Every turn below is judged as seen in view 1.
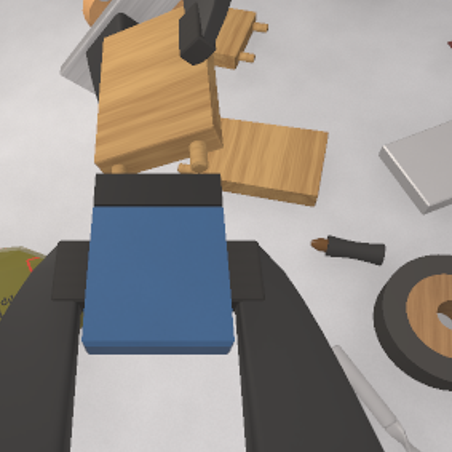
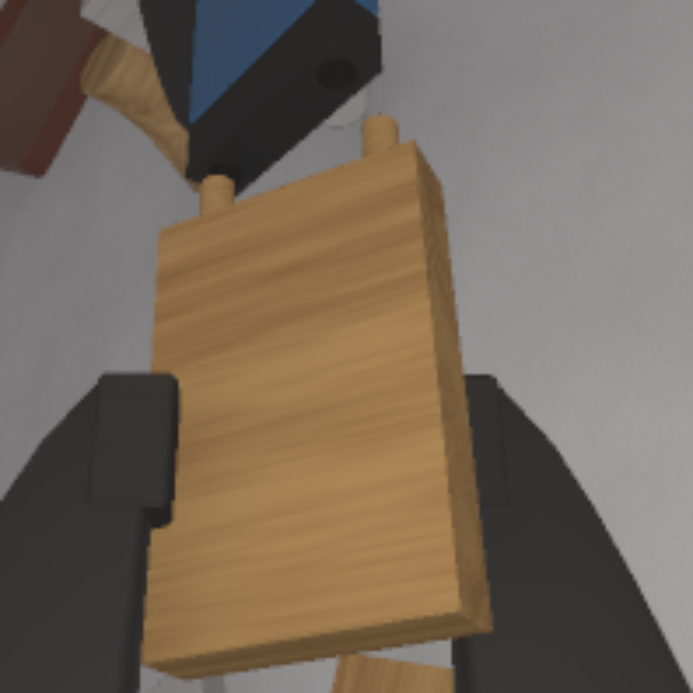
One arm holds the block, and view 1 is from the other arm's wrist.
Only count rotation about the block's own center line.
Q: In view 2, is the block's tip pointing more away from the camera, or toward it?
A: Away
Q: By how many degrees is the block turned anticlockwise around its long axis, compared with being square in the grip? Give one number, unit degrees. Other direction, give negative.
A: -27.8
